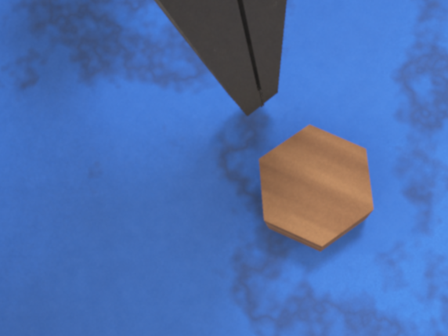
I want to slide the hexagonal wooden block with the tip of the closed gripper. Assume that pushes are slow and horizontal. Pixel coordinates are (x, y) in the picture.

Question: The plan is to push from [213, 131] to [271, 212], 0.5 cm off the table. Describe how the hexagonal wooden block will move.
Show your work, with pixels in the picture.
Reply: In the picture, it goes mostly down.
The center of mass is at [315, 190].
The push's line passes left of the center of mass.
Pushing down, left of the center of mass, turns it counterclockwise.
Answer: It slides, and turns counterclockwise by about 30° (seen from above).
